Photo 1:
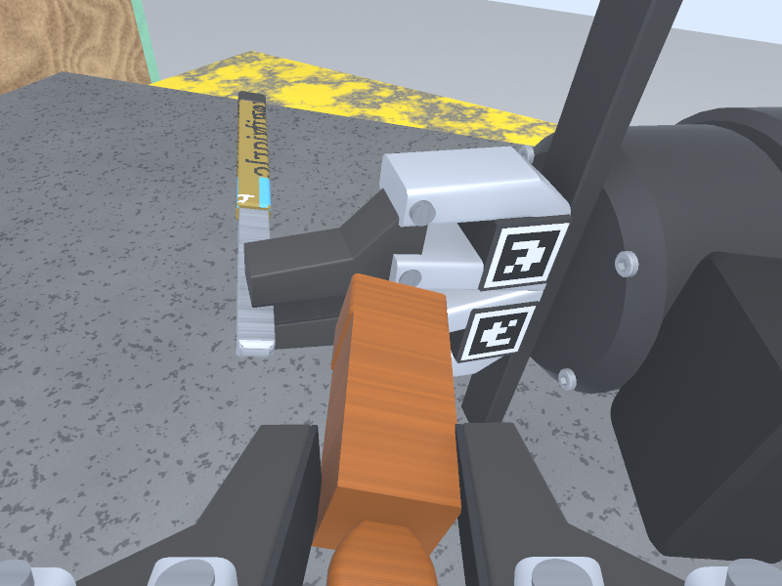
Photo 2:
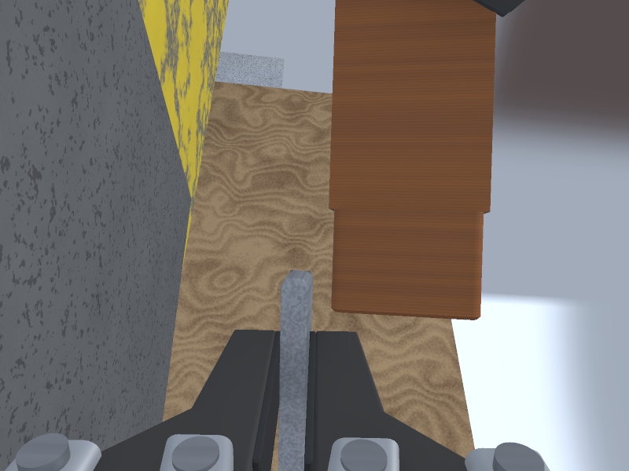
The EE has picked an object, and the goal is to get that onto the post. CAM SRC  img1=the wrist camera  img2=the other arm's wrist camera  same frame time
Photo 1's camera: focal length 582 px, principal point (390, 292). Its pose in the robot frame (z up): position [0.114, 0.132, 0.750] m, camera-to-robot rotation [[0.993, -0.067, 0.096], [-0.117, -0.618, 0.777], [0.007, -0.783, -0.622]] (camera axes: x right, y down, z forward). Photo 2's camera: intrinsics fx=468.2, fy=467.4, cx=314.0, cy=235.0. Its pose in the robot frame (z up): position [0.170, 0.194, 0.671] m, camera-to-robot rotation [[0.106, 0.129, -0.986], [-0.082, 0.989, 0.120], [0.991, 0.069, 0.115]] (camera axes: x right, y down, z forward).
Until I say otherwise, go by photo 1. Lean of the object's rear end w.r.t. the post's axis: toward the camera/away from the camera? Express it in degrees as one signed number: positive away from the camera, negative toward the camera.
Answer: -2
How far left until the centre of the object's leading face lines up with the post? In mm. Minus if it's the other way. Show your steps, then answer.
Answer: Leading end at (389, 311), post at (255, 352)
Gap along the axis ≈ 3.3 mm
Pushed straight on, it lands at (386, 298)
Its miss has a component of 136.3 px right
Scale that way ≈ 5.73 px/mm
Offset = 136.3 / 5.73 = 23.8 mm
=> 23.8
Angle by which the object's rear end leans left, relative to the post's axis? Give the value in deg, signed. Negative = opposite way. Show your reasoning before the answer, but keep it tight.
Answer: Leading end at (389, 311)
30 mm back along its center line: (385, 467)
If it were straight, that would be at (430, 467)
The difference has a component of 44.7 px left
At about 7.59 px/mm, that's 44.7 / 7.59 = 5.9 mm
Its rear end leans asin(5.9 / 30) = 11° that way, so its leading end points right
=> 11
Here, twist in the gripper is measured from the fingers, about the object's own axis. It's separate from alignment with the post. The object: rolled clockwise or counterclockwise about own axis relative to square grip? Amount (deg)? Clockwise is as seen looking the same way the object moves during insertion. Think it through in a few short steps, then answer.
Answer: Across its leading end, its midline runs from (343, 301) to (434, 322)
Square in the fingers, that would run from (342, 312) to (436, 311)
So it's rolled about 19° clockwise
=> clockwise, 19 deg
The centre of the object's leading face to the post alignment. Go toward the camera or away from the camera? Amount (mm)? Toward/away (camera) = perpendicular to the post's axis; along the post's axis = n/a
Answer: away, 8.9 mm
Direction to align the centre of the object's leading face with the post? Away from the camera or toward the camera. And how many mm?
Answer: away, 8.9 mm
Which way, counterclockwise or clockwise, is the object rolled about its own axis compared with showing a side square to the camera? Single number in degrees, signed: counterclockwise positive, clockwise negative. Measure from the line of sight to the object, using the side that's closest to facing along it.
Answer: -15
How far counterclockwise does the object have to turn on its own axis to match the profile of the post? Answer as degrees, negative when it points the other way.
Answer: 3
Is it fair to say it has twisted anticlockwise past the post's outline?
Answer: No
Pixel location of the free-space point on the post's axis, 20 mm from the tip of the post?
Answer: (257, 448)
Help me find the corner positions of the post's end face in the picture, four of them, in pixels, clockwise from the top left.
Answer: (240, 345), (272, 347), (270, 359), (238, 358)
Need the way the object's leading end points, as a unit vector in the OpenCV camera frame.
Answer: [0.02, -0.65, 0.76]
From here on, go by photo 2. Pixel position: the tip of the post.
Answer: (297, 274)
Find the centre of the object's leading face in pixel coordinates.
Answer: (402, 304)
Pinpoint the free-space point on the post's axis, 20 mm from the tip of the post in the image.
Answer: (300, 142)
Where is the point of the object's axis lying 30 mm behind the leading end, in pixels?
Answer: (411, 24)
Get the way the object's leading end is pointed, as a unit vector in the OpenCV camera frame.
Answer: [-0.03, 1.00, -0.01]
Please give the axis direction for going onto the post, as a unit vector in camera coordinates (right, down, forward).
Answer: [-0.03, 0.98, 0.19]
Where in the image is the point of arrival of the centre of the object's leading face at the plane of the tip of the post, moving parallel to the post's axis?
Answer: (400, 334)
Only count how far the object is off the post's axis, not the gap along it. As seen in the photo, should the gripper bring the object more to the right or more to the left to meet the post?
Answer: It should bring it more to the left.
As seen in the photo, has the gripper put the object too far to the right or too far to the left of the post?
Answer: It has put it too far to the right.
